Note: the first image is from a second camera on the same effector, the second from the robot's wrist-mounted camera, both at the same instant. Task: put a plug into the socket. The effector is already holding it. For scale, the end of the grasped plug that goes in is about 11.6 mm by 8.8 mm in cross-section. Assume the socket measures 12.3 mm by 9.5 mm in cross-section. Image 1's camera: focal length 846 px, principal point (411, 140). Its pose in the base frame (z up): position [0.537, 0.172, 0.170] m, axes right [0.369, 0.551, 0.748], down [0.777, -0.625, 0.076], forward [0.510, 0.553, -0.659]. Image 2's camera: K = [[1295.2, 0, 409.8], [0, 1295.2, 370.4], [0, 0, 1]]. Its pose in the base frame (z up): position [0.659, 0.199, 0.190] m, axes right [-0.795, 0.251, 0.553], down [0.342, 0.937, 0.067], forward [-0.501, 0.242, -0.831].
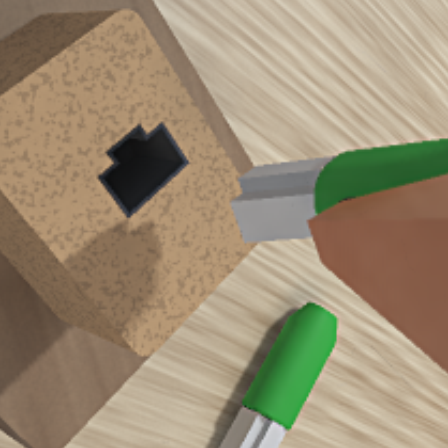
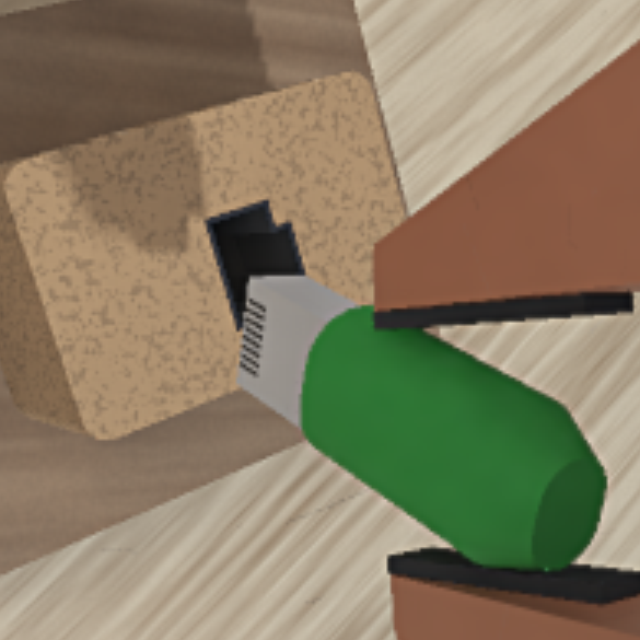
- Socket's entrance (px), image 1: (145, 169)
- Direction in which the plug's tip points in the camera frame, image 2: [-0.60, -0.35, 0.72]
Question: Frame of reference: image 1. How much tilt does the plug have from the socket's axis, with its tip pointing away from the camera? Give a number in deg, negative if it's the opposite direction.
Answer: -12
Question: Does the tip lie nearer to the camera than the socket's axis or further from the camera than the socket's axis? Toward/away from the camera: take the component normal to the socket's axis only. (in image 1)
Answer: Further
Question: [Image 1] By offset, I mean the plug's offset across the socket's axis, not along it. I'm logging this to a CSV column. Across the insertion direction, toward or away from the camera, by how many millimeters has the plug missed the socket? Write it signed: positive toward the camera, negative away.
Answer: -9.3
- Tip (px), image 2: (268, 328)
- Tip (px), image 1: (257, 205)
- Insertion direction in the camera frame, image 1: [-0.75, -0.08, 0.66]
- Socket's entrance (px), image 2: (252, 265)
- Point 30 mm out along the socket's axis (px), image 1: (267, 192)
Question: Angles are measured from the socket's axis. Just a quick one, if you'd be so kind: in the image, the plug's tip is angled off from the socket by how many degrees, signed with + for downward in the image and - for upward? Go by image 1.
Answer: +13°
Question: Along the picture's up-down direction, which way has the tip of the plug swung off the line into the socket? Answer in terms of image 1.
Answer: Downward
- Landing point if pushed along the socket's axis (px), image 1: (191, 192)
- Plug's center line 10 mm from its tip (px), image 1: (312, 200)
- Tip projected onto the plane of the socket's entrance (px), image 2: (199, 322)
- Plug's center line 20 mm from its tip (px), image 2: (380, 397)
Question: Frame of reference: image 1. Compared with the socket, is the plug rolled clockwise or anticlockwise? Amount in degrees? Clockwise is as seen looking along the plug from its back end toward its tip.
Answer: 17° clockwise
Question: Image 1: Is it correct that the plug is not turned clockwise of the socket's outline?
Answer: No
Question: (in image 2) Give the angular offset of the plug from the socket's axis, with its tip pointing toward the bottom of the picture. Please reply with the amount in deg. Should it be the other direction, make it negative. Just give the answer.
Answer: -16
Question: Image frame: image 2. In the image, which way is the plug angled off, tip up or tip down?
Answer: Tip up
